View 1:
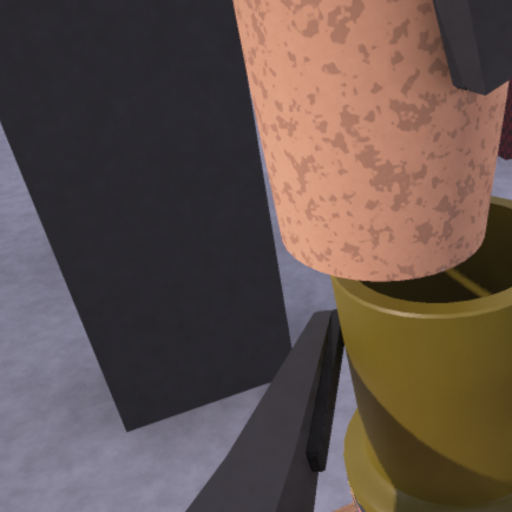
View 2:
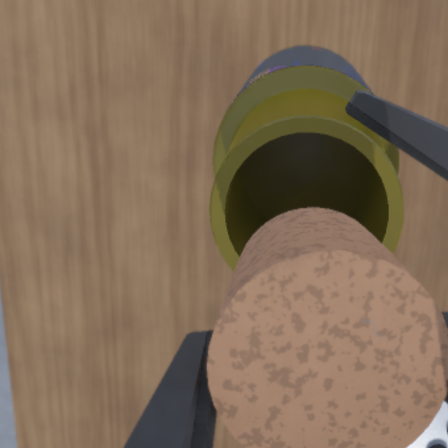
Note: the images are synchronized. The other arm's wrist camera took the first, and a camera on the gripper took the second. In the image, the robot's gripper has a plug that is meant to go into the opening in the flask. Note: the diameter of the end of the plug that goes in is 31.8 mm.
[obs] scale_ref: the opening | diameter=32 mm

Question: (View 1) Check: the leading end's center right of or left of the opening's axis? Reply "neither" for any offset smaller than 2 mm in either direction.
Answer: left
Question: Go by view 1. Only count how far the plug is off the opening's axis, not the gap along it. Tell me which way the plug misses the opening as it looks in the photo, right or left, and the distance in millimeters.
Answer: Left, 9.1 millimeters
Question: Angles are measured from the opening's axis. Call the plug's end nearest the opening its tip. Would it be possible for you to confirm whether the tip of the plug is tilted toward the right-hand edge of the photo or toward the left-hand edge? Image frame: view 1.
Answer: It is tilted toward the left-hand edge.
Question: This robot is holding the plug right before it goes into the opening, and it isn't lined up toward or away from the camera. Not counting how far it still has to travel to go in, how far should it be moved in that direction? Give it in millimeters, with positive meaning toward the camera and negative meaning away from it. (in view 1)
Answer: -6.2 mm
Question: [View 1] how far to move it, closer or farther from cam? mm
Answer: farther, 6.2 mm
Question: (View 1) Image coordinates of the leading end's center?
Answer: (384, 225)
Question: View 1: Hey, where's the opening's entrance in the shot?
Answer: (446, 244)
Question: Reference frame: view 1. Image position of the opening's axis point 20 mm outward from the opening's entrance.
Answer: (437, 122)
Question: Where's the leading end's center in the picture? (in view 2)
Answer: (311, 282)
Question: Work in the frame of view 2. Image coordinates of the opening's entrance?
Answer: (306, 215)
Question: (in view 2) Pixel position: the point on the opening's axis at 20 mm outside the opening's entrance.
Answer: (307, 250)
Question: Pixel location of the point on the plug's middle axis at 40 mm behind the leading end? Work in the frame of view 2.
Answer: (330, 370)
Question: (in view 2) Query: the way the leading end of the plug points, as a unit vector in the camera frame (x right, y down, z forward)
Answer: [-0.05, -0.35, 0.94]
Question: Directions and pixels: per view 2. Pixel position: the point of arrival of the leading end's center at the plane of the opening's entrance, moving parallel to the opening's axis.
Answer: (311, 268)
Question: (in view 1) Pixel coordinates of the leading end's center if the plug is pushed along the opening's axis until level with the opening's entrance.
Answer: (390, 271)
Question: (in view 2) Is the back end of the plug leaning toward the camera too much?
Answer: Yes
